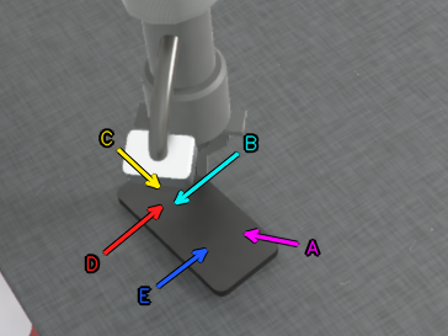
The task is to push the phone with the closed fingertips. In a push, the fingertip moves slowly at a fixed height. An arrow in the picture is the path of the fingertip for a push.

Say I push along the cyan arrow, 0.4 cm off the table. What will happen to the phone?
It slides, and turns counterclockwise by about 25° (seen from above).

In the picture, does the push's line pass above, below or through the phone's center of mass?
Above it

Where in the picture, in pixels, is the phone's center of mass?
(196, 221)

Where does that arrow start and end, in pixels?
From (237, 154) to (176, 202)
